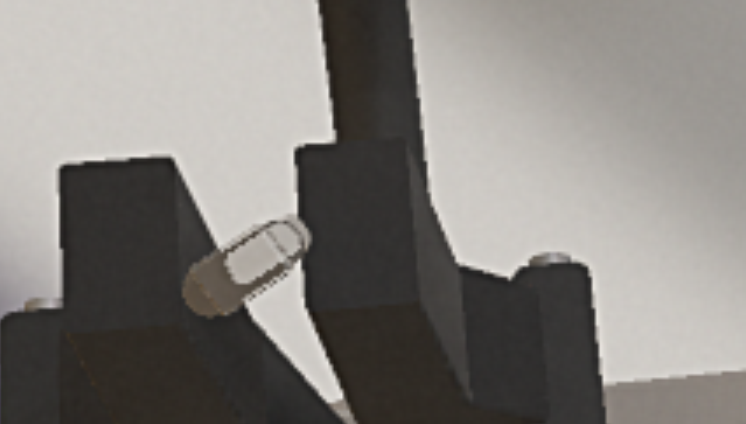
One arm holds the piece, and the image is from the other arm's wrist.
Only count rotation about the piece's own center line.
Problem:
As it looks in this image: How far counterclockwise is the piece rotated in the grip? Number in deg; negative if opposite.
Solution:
29
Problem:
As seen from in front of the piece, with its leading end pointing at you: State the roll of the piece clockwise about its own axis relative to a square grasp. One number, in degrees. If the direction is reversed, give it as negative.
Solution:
-29
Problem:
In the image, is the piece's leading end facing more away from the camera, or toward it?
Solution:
Toward
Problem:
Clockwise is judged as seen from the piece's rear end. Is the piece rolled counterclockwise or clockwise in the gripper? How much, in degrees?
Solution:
Clockwise, 29°
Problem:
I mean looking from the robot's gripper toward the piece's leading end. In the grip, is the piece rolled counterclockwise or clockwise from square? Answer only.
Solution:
Clockwise
